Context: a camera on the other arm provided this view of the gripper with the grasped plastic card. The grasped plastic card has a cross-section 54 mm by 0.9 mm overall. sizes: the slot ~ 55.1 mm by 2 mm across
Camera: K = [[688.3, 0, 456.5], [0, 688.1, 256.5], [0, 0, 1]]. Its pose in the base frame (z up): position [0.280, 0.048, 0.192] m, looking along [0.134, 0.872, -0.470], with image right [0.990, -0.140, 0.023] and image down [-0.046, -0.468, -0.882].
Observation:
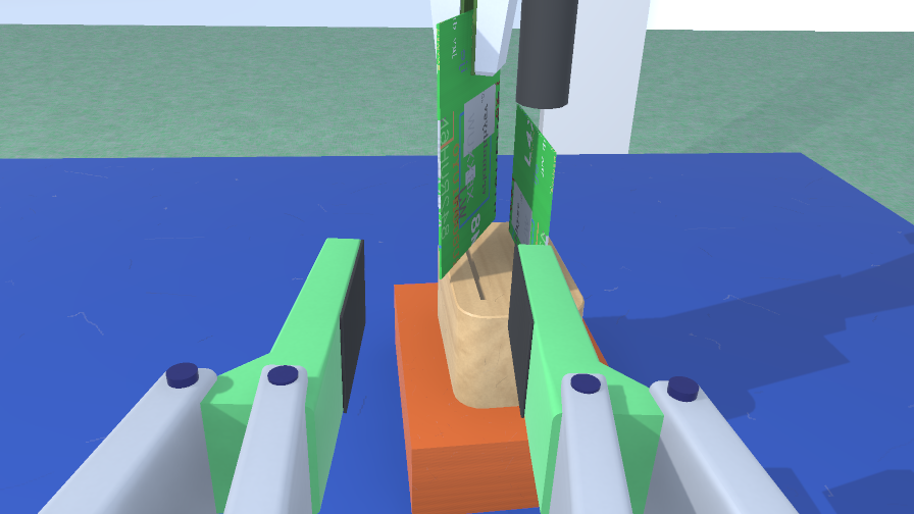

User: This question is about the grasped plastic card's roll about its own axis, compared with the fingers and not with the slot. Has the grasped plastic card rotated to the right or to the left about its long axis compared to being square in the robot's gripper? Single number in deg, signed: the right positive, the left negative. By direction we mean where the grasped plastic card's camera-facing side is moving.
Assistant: -8
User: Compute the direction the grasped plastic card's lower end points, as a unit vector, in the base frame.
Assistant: [0.02, 0.01, -1.00]
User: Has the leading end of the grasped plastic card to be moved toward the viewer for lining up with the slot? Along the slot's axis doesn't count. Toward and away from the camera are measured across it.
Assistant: Yes
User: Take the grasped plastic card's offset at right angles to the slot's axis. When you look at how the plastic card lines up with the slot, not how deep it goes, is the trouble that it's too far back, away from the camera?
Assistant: Yes
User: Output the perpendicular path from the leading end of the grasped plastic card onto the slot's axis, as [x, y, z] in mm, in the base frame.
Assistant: [-0.5, -7.7, 0.0]
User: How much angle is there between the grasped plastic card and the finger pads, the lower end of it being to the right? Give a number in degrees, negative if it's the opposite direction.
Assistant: +2
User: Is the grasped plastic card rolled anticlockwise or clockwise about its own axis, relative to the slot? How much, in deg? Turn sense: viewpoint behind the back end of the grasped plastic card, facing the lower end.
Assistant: 31° clockwise
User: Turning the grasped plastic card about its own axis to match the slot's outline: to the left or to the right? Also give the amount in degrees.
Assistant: 31° right
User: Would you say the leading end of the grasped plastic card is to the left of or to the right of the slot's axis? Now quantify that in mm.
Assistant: 0.8 mm left
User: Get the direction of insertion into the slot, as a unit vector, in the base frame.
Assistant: [0.00, 0.00, -1.00]
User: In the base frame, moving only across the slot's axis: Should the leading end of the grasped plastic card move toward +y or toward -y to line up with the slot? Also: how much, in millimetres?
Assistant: 7.7 mm -y
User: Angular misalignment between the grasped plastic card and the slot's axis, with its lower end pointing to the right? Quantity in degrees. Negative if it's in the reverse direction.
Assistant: +1
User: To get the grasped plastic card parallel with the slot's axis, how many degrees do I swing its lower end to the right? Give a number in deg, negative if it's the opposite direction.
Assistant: -1
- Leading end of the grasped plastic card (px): (469, 246)
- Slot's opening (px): (471, 261)
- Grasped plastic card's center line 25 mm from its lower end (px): (470, 185)
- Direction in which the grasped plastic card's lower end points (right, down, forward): [0.00, 0.88, 0.48]
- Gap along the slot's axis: 2.1 mm
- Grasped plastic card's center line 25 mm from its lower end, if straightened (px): (471, 185)
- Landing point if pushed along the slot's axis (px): (469, 251)
